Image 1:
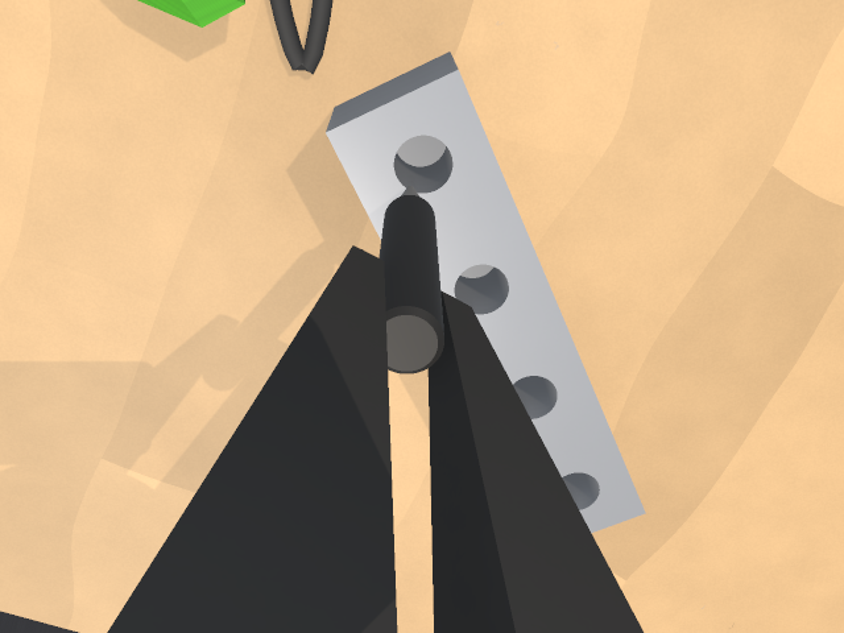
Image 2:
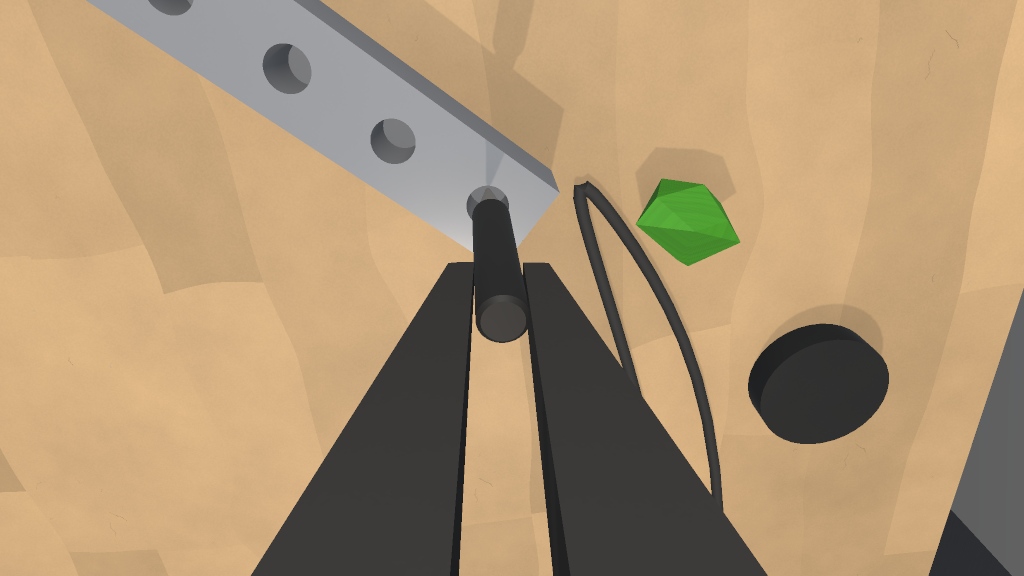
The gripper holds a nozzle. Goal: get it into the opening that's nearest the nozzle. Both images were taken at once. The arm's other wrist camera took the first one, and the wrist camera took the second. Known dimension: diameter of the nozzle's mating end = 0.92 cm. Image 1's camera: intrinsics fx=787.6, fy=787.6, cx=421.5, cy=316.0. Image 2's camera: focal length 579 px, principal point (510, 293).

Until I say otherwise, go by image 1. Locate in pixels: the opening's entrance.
(423, 164)
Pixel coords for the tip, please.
(410, 189)
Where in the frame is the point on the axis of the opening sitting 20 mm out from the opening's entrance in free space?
(426, 188)
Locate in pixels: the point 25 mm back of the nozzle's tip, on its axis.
(409, 218)
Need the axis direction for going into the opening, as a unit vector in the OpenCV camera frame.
[-0.03, -0.44, 0.90]
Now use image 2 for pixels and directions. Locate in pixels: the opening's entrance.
(487, 206)
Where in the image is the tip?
(488, 190)
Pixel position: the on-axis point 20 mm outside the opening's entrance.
(487, 225)
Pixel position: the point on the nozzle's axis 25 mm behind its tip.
(490, 215)
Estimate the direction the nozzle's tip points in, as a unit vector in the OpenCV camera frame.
[-0.07, -0.46, 0.89]
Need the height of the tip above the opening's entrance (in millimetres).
3
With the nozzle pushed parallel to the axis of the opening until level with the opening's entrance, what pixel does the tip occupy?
(488, 188)
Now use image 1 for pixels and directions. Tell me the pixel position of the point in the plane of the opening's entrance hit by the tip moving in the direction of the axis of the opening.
(410, 186)
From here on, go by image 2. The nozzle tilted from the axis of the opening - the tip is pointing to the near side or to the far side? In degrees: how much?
1° to the near side
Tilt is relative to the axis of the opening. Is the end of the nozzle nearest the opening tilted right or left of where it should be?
left
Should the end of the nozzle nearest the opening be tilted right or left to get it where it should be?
right
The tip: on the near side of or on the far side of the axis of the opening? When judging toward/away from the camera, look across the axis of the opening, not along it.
near side
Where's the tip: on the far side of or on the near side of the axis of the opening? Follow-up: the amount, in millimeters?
6 mm to the near side
